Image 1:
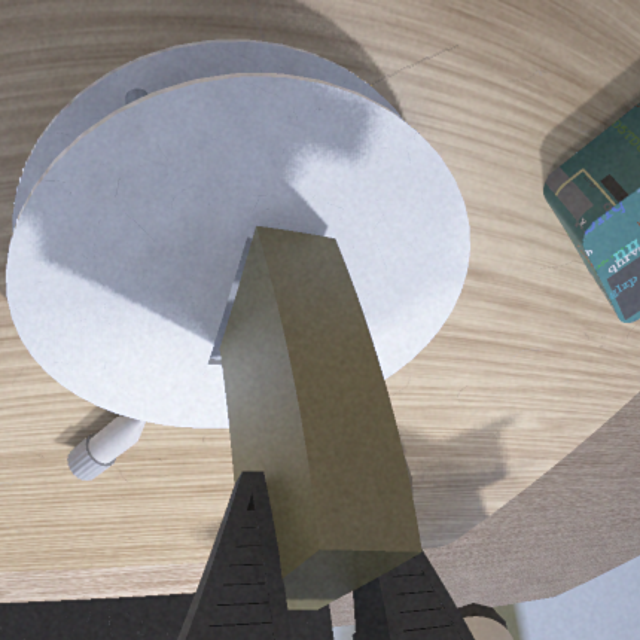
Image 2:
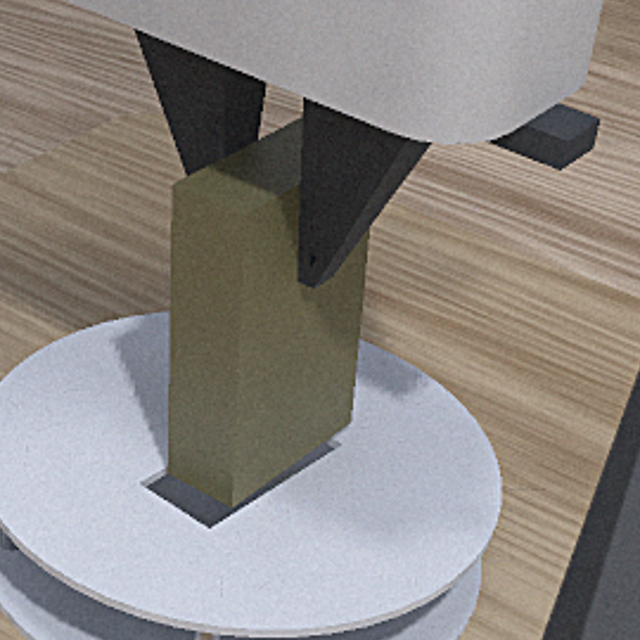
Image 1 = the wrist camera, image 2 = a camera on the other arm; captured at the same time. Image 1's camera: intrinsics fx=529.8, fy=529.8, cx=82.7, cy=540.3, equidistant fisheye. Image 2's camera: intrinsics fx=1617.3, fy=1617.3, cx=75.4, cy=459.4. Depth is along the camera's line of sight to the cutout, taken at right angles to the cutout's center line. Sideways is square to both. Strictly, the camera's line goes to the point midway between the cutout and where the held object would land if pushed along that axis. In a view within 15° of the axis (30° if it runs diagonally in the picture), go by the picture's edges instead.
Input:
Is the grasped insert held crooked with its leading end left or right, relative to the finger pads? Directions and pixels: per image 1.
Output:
right
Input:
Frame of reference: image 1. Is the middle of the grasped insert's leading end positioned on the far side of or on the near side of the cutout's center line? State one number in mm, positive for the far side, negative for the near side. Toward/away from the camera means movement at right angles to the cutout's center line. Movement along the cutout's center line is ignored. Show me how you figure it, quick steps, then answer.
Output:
Image 1: leading end at (272,297), cutout at (264,311)
Image 2: leading end at (261,447), cutout at (242,463)
Let g be the gap along the axis, d the offset away from image 1's camera, and s the offset to the right in image 1
s ≈ 2.7 mm
In image 1 it looks -2.5 mm out along the axis: 0.74 g + 0.68 d - 0.01 s = -2.5
In image 2 it looks 3.8 mm out along the axis: 0.8 g - 0.59 d - 0.08 s = 3.8
Solving: g = 1.3 mm, d = -5.0 mm
Final answer: -5.0
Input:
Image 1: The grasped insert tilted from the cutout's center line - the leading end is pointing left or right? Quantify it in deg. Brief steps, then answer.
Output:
Leading end at (272,297)
50 mm back along its center line: (310,503)
If it were straight, that would be at (327,499)
The difference has a component of 17.6 px left
At about 5.45 px/mm, that's 17.6 / 5.45 = 3.2 mm
Its tail end leans asin(3.2 / 50) = 4° that way, so its leading end points right
Final answer: 4 degrees right
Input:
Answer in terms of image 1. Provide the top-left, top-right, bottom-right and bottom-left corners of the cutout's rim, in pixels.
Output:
(247,237), (332,249), (276,368), (207,364)
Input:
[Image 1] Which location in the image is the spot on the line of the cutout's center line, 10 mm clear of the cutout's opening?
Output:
(274,342)
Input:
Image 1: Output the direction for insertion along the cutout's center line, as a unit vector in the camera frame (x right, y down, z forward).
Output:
[-0.02, -0.94, 0.35]
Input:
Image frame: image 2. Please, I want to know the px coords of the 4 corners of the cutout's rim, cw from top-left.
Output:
(138,483), (272,404), (342,444), (209,528)
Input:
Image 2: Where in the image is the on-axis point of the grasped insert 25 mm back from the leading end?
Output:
(267,345)
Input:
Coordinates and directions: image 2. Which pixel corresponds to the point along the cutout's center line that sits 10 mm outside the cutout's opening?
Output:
(247,424)
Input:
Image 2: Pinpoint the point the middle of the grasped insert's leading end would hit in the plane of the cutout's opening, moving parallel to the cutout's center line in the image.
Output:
(260,452)
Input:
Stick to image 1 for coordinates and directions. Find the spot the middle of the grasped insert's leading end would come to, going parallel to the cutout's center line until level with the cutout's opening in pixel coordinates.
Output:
(271,294)
